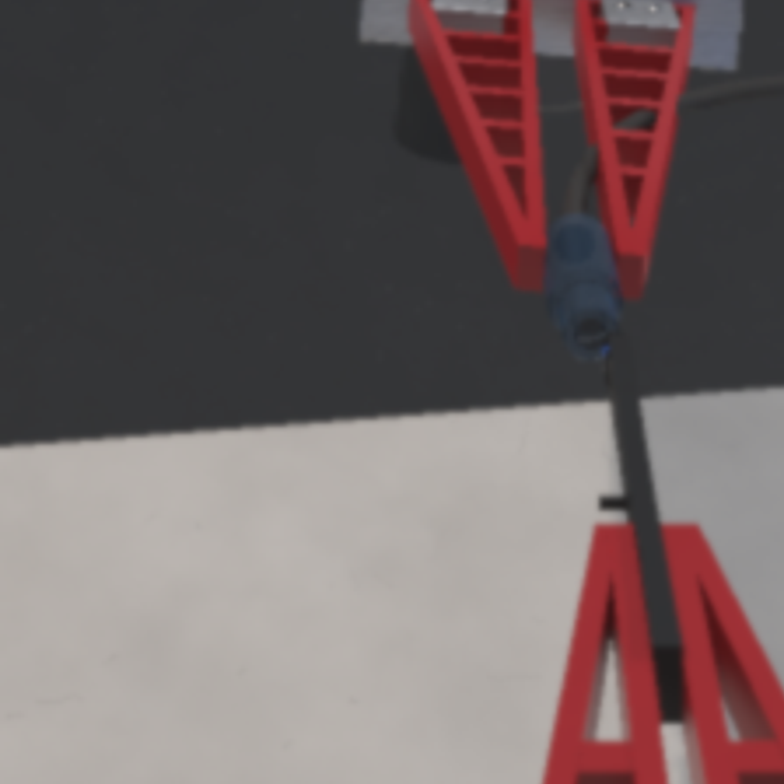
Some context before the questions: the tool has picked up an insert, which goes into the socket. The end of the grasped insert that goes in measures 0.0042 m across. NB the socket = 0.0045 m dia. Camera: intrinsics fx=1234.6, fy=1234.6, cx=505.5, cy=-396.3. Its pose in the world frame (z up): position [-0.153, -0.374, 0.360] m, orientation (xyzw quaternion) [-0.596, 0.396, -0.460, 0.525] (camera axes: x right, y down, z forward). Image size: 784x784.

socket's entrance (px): (590, 334)
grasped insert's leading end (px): (616, 341)
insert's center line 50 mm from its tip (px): (662, 653)
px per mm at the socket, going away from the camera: 7.0
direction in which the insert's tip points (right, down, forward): [0.00, -0.01, 1.00]
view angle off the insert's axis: 32 deg
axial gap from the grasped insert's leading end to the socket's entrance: 3.4 mm
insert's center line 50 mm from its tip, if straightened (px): (680, 654)
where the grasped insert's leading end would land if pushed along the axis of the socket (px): (612, 326)

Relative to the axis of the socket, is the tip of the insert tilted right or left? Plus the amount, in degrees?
right, 2 deg

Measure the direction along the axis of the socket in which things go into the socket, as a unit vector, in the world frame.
[0.95, 0.30, -0.02]

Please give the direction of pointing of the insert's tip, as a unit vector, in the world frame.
[0.96, 0.26, -0.01]

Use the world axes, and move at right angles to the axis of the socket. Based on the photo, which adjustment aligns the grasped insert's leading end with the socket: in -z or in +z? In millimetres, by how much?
-z, 1.5 mm

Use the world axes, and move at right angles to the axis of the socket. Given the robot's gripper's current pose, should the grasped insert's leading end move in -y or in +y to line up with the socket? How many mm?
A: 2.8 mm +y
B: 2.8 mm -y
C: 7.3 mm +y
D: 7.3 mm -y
A

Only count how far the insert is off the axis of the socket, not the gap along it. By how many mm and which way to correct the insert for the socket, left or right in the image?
3.3 mm left

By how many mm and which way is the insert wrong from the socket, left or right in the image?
3.3 mm right
